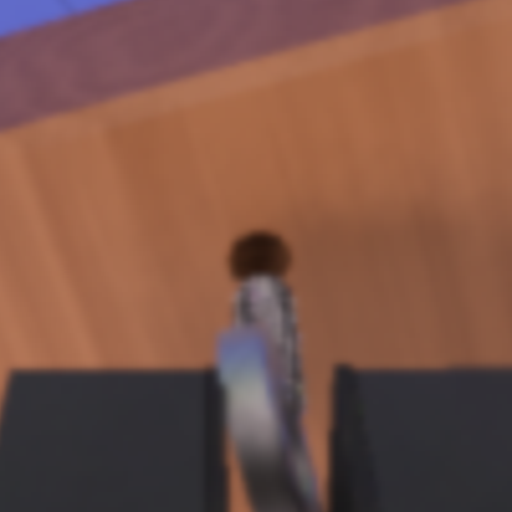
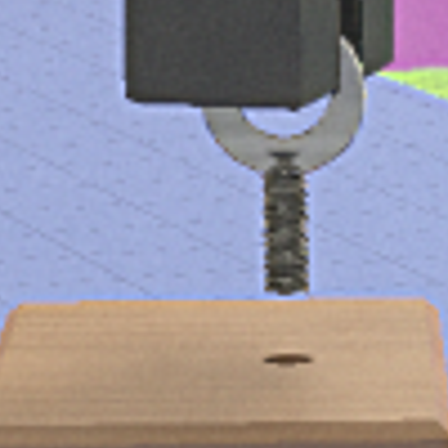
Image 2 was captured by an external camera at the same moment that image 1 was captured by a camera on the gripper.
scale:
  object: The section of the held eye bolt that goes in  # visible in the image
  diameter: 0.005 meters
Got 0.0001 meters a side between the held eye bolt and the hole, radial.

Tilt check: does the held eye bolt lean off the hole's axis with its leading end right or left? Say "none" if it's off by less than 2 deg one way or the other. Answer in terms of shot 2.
none
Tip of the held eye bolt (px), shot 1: (263, 302)
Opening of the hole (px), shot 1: (260, 261)
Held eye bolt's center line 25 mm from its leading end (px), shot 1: (278, 483)
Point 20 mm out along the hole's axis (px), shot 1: (269, 384)
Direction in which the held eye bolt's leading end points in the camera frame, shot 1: [0.00, -0.40, 0.92]
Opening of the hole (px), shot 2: (287, 358)
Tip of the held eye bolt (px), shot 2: (286, 290)
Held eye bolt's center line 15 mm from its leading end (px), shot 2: (284, 151)
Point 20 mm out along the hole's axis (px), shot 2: (284, 174)
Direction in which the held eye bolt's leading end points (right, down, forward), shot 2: [-0.03, 0.98, 0.22]
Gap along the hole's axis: 7 mm
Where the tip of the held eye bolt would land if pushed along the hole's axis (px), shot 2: (287, 358)
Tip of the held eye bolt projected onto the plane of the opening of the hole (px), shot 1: (260, 261)
